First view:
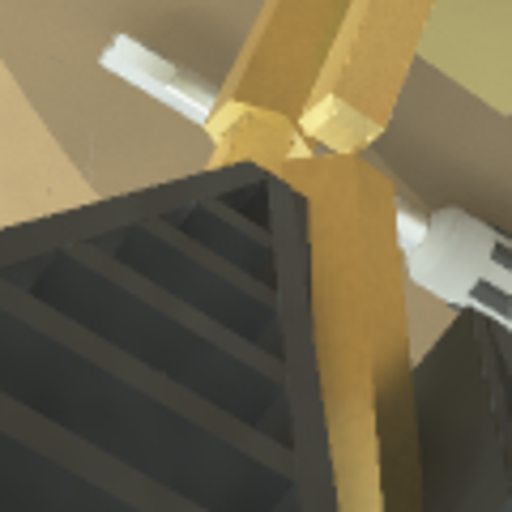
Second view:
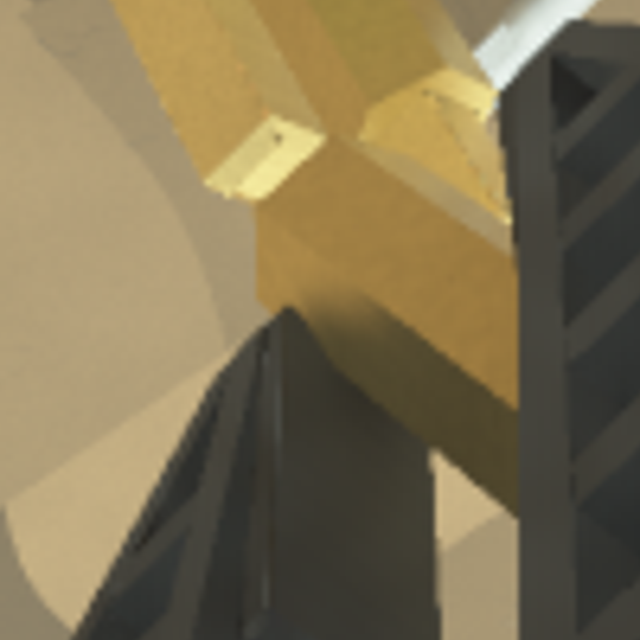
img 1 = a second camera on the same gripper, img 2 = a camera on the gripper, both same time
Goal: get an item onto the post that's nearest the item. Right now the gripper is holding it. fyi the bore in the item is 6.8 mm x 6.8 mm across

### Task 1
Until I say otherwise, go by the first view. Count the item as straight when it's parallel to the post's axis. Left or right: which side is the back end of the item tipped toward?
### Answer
Right
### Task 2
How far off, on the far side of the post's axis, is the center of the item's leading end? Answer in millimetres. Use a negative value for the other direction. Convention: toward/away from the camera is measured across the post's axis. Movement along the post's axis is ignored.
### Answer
2
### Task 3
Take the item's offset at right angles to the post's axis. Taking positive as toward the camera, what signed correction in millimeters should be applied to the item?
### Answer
+2 mm
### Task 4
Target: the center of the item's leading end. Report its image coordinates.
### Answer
(323, 187)
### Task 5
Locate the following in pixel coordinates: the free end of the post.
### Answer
(337, 136)
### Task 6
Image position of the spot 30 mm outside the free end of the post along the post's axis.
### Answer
(220, 417)
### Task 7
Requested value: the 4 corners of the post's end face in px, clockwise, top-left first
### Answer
(300, 133), (328, 109), (374, 139), (344, 162)
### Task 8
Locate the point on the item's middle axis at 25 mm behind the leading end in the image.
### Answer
(339, 449)
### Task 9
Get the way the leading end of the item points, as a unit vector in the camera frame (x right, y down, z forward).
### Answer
[-0.12, -0.74, 0.66]
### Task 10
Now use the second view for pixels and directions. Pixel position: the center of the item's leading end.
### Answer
(331, 224)
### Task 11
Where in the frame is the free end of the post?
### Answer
(275, 177)
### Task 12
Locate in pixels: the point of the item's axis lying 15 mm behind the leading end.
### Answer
(471, 330)
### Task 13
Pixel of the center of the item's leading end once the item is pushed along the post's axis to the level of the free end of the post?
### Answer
(300, 170)
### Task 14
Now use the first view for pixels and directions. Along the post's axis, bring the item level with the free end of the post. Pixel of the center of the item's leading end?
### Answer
(339, 148)
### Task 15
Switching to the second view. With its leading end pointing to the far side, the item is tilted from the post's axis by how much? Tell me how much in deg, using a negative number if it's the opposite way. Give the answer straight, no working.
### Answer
16
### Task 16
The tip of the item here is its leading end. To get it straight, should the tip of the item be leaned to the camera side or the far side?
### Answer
Lean it 16° to the camera side.
